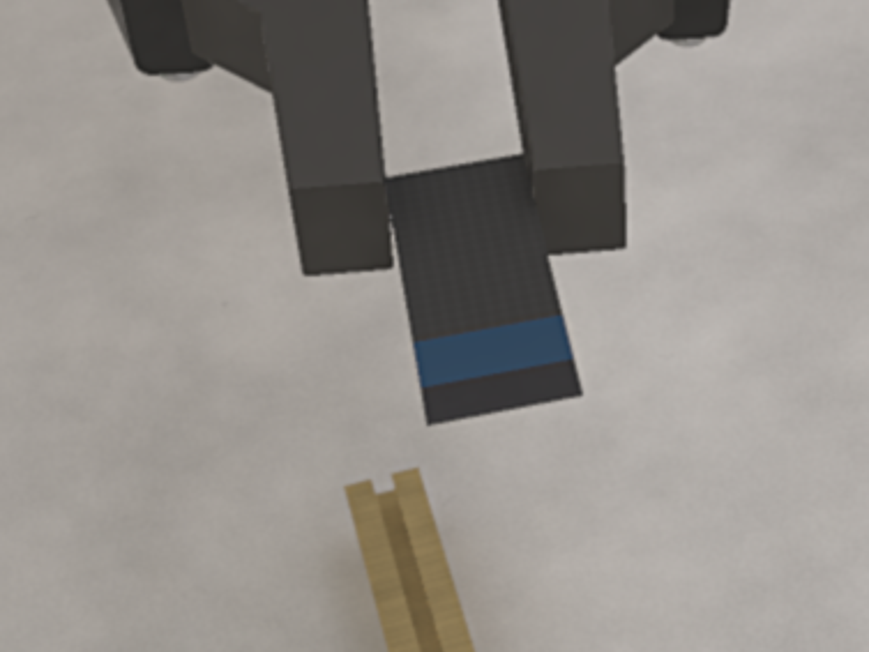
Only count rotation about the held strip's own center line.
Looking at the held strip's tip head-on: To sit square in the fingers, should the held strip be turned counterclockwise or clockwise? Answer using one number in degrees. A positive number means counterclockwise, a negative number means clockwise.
-4.8
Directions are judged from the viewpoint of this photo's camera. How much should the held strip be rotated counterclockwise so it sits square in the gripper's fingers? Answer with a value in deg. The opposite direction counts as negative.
-4.8
